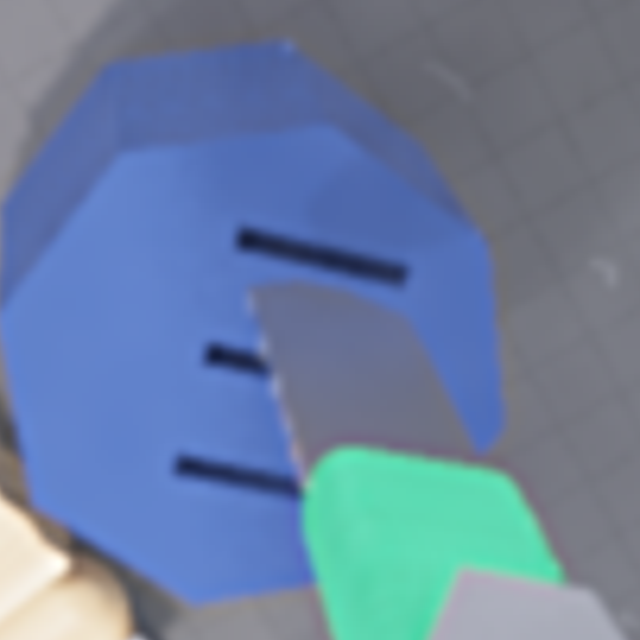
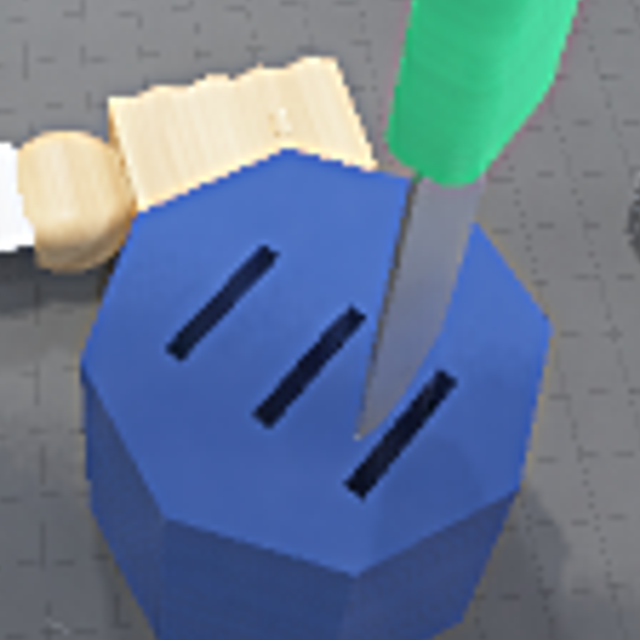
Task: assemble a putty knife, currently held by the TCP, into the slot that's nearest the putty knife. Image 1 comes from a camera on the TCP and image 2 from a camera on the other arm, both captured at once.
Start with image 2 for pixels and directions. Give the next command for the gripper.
Turn the putty knife 2° clockwise, as seen from its rear end. Shift the putty knife 2.5 mm right and 1.0 mm towards the camera. Then guide it straight in.
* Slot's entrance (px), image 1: x=322, y=257
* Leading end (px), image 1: x=320, y=286
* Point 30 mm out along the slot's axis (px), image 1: x=354, y=332
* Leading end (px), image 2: x=390, y=408
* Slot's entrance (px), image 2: x=402, y=432
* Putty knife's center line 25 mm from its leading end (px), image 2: x=413, y=322
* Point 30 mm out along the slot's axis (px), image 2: x=430, y=331
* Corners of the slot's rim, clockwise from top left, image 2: x=439, y=368, x=458, y=381, x=363, y=500, x=343, y=485
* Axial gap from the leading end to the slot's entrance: 4.1 mm
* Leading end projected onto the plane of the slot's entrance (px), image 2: x=387, y=421
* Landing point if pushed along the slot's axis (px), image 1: x=316, y=276
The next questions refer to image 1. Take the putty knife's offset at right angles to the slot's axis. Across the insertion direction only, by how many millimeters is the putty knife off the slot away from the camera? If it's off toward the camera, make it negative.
+2.1 mm
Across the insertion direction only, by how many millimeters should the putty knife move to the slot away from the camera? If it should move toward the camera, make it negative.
-2.1 mm
